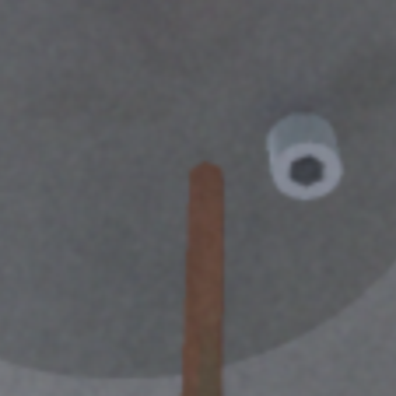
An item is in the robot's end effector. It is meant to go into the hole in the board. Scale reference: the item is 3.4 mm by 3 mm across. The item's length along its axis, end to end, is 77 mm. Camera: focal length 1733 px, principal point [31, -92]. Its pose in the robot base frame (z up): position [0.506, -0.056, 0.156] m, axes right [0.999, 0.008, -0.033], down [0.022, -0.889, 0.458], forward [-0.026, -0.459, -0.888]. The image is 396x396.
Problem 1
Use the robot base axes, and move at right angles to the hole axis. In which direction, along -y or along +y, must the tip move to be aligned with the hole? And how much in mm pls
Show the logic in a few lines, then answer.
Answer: Move right ≈ 9.5 mm, along [0.98, 0.18, 0.00]
Move to the far side ≈ 5.5 mm, along [0.18, -0.98, 0.00]
y: 9.5 × 0.18 + 5.5 × -0.98 = -3.7 mm
Answer: -y, 3.7 mm
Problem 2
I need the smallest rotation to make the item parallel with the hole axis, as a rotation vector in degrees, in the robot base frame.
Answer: [2, 4, 0]
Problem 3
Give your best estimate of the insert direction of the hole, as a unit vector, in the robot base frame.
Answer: [0.00, 0.00, -1.00]
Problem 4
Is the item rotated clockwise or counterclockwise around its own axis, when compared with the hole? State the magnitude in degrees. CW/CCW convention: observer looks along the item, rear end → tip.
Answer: Hard to tell from this view: probably between 9° clockwise and 20° counterclockwise. A closer look or another angle would help.
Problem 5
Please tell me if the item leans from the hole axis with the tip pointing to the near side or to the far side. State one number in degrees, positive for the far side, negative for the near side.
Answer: 3
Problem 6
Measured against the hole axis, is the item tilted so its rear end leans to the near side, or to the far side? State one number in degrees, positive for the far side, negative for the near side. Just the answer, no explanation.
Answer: -3
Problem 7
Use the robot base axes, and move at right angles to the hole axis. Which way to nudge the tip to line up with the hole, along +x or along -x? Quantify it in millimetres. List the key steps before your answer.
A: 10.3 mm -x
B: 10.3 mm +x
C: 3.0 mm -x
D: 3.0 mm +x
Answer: Move right ≈ 9.5 mm, along [0.98, 0.18, 0.00]
Move to the far side ≈ 5.5 mm, along [0.18, -0.98, 0.00]
x: 9.5 × 0.98 + 5.5 × 0.18 = 10.3 mm
Answer: B
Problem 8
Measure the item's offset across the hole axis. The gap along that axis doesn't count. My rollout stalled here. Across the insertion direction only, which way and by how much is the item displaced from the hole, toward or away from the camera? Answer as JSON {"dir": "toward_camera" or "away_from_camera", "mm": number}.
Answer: {"dir": "toward_camera", "mm": 5.5}
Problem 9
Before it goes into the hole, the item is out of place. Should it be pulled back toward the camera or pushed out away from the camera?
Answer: Pushed out
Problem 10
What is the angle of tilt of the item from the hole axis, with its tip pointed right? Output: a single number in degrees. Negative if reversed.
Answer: 4
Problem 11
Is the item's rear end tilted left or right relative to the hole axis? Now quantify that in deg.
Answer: Left, 4°
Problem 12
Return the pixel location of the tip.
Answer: [206, 175]
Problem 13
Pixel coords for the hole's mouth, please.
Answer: [306, 171]
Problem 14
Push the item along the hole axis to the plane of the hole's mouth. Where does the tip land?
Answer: [203, 137]
